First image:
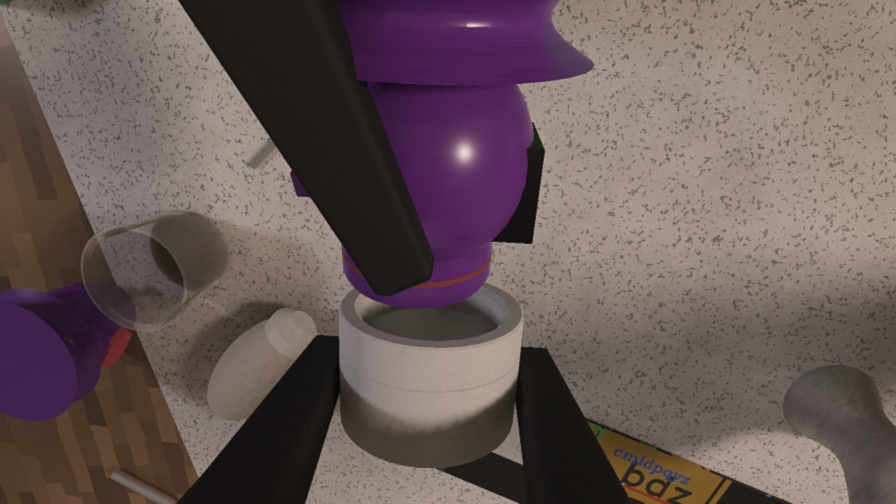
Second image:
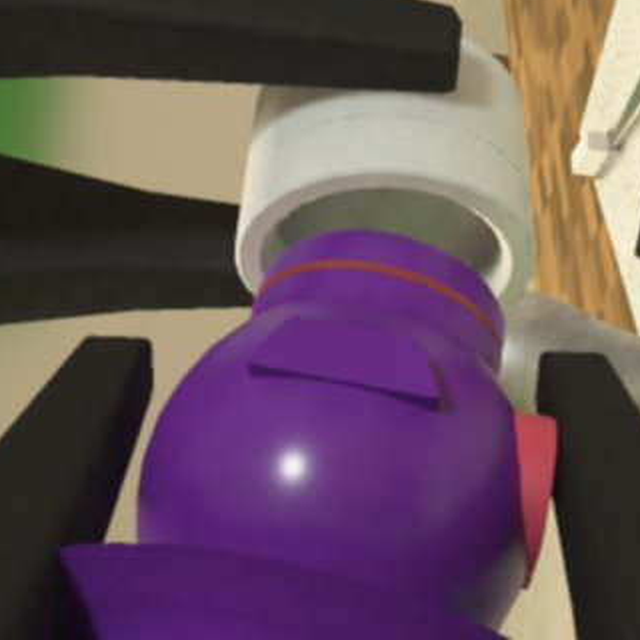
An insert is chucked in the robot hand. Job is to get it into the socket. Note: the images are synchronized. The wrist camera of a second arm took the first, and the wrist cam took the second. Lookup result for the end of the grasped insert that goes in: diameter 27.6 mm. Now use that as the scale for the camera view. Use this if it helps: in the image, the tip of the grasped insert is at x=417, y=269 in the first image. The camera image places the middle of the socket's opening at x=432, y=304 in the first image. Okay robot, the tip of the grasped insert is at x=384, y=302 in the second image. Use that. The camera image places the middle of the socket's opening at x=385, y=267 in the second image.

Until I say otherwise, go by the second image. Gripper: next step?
Swing the insert's tail end 10 degrees right, pivoting on its leading end. Move the insert 3.2 mm to the far side. Then push it straight in.

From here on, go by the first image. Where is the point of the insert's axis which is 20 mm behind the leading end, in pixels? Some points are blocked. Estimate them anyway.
x=419, y=169

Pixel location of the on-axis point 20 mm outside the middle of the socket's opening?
x=436, y=204

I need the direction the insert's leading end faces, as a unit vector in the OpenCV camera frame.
[-0.05, 0.88, 0.47]

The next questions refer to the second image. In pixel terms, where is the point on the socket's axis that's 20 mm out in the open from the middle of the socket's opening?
x=380, y=422

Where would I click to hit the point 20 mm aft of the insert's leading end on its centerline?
x=345, y=468

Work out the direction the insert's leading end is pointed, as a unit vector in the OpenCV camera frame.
[0.19, -0.72, 0.66]

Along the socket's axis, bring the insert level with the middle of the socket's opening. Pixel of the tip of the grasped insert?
x=385, y=251

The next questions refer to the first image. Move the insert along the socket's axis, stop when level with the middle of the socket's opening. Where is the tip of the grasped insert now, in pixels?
x=415, y=303
